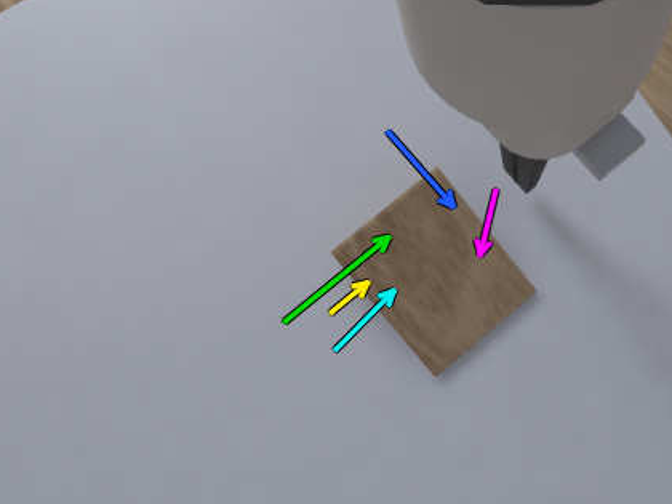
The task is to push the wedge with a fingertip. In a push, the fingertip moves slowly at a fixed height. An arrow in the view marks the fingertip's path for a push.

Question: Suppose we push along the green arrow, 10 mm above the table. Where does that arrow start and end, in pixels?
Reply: From (285, 321) to (388, 237)

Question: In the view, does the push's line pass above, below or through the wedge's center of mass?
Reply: Above it

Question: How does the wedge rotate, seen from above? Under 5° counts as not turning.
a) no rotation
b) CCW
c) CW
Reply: c
